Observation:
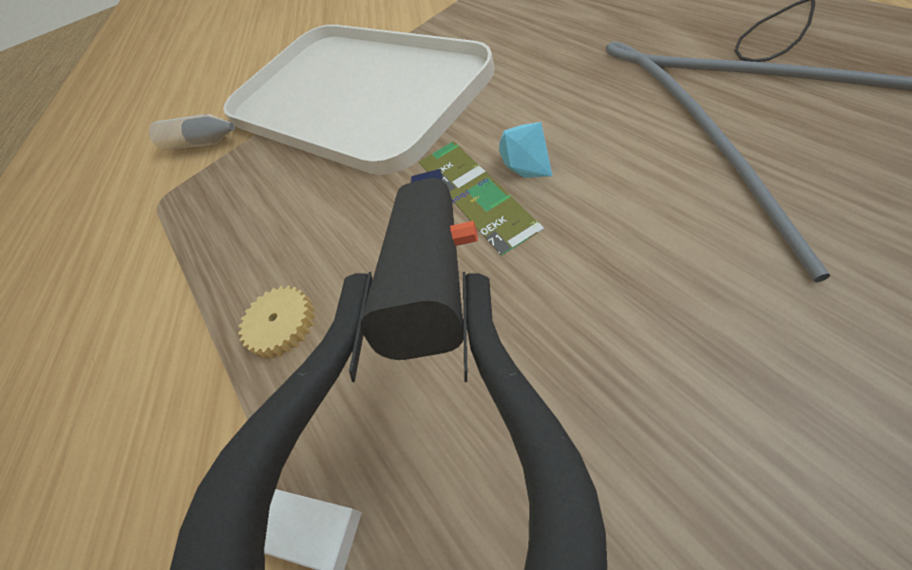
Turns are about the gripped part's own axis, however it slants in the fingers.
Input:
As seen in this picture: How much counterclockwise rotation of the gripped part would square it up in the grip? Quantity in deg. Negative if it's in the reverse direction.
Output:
-15
